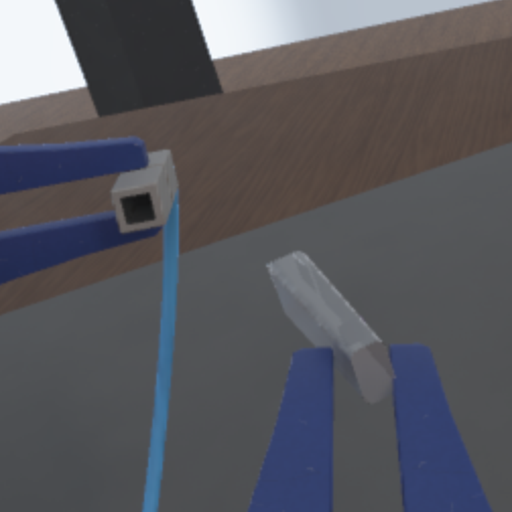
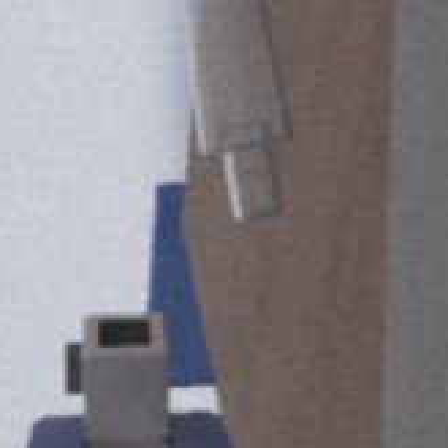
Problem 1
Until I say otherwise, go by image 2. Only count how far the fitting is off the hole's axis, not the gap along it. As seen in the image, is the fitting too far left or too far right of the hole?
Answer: Too far right

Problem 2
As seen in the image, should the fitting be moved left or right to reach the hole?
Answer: Left

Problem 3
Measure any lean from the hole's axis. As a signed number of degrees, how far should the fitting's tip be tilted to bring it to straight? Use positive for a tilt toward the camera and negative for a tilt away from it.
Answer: -14.6°

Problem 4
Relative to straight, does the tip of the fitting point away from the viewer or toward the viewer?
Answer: toward

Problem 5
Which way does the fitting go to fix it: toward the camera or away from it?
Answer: Toward the camera, 28.6 mm.

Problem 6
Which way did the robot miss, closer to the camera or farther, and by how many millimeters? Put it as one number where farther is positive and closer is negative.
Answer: +28.6 mm

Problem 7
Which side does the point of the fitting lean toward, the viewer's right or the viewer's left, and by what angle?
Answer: The viewer's right, 8.8°

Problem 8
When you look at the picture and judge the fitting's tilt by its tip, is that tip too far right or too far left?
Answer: The tip is too far right.
